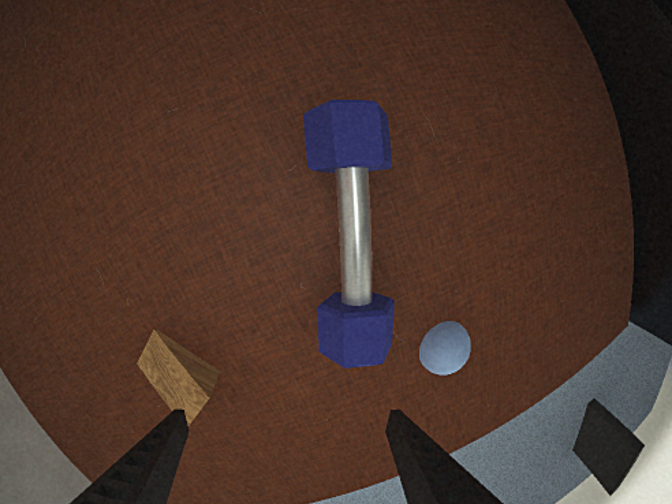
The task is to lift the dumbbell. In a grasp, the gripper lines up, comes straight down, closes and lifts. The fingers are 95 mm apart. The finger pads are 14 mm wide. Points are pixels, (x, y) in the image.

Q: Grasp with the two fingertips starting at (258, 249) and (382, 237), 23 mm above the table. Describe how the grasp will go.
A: It's held firmly, and lifts cleanly.
